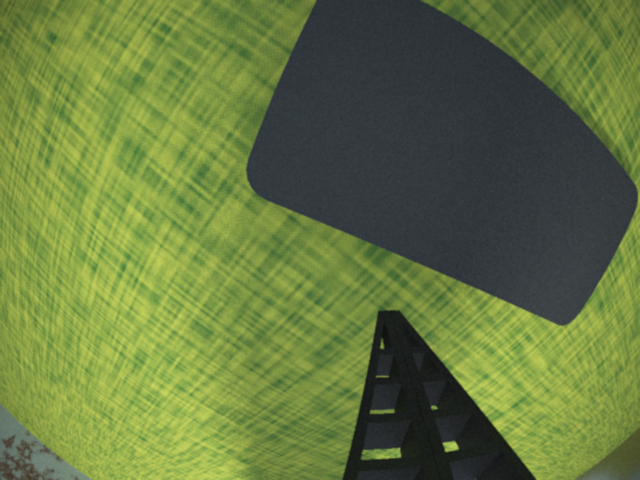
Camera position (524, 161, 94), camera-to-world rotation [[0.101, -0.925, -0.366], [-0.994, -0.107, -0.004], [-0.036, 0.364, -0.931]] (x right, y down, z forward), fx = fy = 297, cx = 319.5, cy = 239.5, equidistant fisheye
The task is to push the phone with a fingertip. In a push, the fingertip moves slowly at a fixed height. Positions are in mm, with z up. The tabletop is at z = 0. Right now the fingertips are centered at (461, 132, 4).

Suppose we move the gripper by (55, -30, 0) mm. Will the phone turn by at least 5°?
No

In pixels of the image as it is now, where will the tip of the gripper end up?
(499, 184)

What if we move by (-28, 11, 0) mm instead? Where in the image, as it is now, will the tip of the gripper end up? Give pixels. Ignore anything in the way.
(348, 366)

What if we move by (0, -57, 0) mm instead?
(509, 320)

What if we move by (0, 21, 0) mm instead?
(332, 312)

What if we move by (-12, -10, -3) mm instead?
(404, 337)

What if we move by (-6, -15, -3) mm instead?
(419, 326)
